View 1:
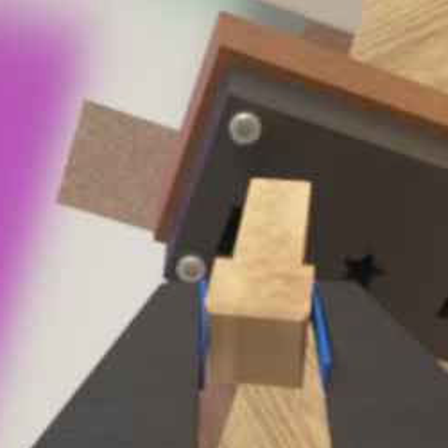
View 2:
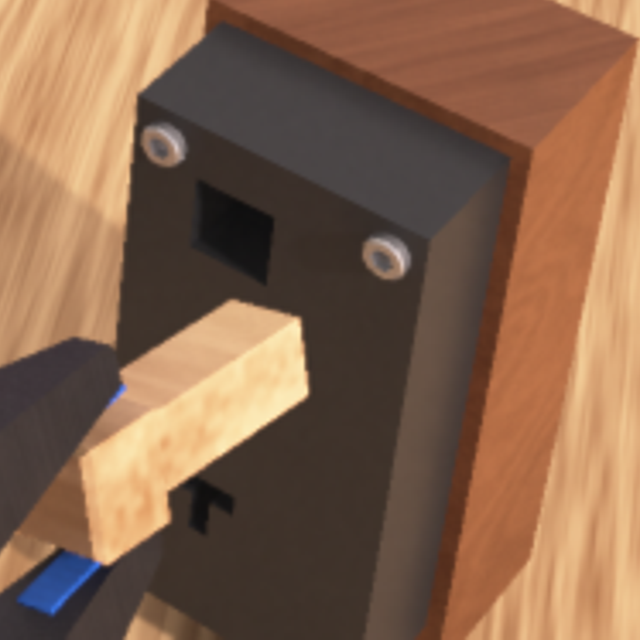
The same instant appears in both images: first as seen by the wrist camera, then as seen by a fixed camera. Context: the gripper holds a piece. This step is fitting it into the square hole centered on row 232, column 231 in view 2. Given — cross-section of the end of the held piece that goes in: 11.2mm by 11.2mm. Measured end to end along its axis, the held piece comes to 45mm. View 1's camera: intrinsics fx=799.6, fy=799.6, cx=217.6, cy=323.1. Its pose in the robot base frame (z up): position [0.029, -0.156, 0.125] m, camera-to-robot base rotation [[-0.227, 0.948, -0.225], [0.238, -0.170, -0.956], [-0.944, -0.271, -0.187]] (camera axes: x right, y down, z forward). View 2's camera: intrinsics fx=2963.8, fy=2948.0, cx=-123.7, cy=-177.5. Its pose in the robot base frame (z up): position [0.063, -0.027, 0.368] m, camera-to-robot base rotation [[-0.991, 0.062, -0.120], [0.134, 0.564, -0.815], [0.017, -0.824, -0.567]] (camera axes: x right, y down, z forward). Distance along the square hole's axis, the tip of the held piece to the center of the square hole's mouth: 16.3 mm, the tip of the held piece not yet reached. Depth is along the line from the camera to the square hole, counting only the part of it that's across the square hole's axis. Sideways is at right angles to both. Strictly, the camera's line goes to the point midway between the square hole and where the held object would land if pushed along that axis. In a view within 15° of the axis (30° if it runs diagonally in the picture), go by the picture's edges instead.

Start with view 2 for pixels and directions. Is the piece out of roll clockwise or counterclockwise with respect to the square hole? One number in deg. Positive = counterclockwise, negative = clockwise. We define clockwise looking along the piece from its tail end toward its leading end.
+19

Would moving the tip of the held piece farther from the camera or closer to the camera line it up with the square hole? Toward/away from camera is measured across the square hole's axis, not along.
farther

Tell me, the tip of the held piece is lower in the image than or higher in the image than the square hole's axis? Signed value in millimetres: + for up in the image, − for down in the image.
-14
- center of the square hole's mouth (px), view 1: x=250, y=237
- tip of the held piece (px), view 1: x=279, y=206
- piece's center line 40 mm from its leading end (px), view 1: x=257, y=333
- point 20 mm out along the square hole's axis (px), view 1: x=253, y=284
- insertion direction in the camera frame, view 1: [0.00, -0.57, 0.82]
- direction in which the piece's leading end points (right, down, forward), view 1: [0.15, -0.62, 0.77]
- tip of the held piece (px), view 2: x=269, y=347
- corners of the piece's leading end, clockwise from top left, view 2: x=231, y=299, x=299, y=318, x=308, y=395, x=241, y=375
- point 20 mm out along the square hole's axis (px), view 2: x=149, y=309
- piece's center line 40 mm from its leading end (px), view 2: x=70, y=478
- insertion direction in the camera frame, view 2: [0.62, -0.43, 0.65]
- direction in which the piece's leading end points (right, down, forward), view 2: [0.70, -0.29, 0.65]
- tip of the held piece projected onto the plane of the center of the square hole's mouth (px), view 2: x=334, y=281
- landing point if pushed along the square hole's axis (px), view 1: x=275, y=172

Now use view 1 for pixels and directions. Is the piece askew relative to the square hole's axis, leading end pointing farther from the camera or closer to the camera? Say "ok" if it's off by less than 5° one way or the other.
ok

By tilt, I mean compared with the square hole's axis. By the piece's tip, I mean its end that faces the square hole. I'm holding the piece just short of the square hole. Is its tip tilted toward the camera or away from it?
Toward the camera.

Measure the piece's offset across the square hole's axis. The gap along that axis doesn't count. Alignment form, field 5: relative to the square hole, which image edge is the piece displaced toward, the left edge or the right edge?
Right edge

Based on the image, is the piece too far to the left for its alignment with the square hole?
No
